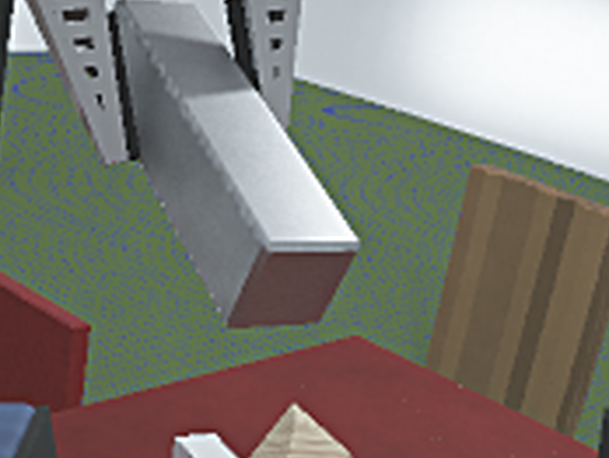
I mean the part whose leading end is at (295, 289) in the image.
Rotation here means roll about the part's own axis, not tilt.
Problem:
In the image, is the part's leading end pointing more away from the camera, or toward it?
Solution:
Toward
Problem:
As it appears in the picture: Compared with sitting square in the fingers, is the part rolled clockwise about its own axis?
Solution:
Yes
